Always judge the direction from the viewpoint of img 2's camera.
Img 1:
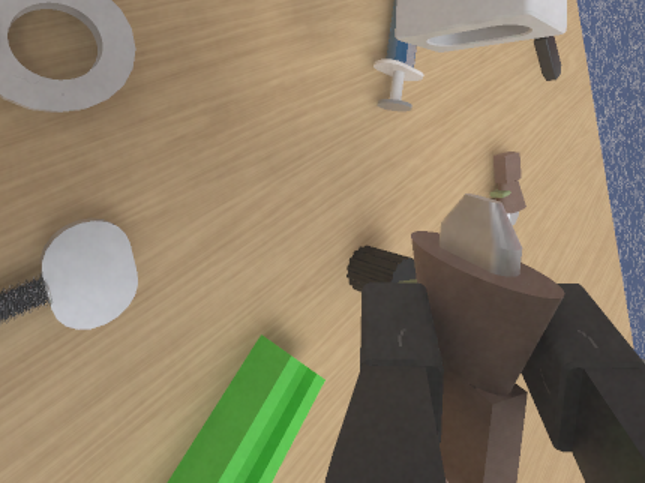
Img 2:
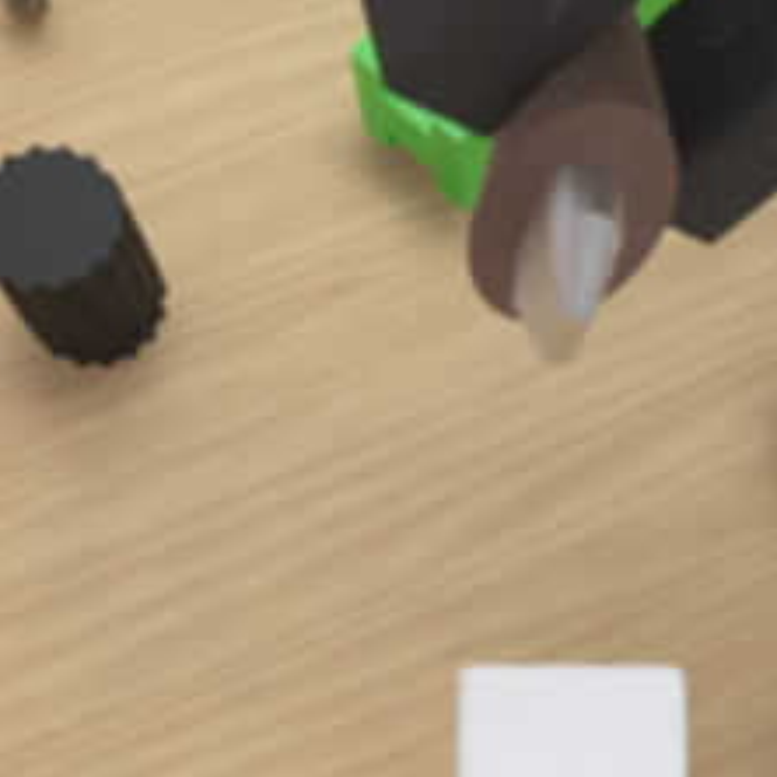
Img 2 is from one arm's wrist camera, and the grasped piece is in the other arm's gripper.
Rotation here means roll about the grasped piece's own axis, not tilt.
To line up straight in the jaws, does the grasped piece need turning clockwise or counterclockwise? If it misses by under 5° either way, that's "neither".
Clockwise
